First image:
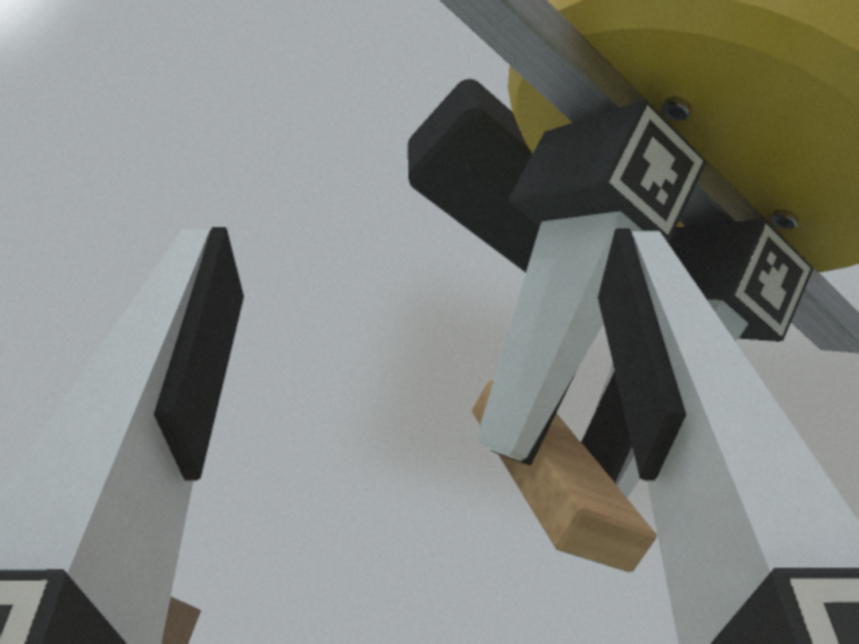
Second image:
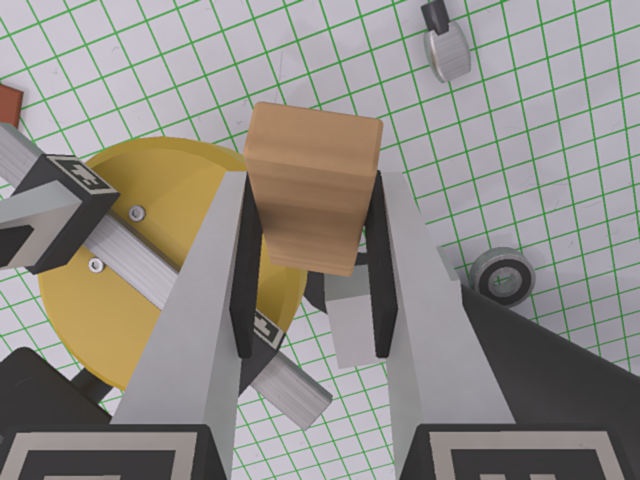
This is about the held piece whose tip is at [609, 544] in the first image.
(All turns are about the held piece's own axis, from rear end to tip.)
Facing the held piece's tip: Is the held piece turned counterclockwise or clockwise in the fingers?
Counterclockwise
